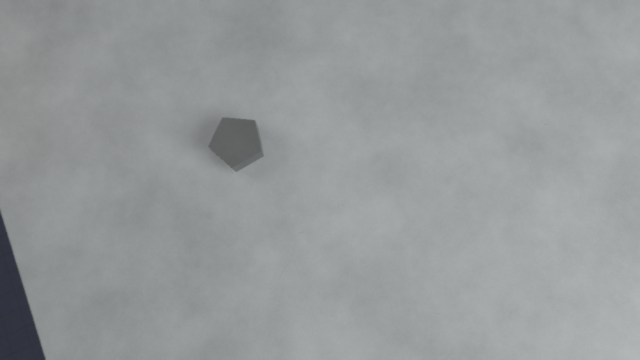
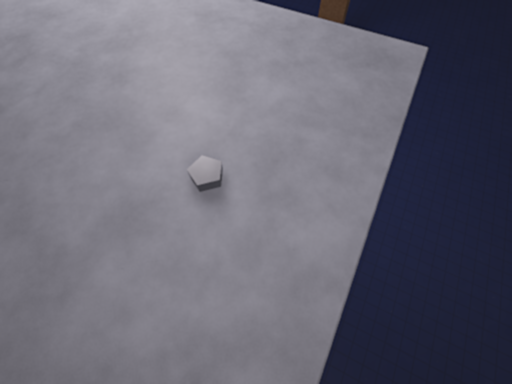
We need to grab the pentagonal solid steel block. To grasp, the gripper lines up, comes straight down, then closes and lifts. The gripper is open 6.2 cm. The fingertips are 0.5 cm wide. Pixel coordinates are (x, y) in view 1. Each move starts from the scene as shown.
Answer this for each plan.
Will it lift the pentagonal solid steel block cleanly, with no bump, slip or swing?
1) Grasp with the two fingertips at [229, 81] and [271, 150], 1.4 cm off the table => No
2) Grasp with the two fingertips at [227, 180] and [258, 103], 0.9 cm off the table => Yes
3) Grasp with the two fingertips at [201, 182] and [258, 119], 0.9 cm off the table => Yes
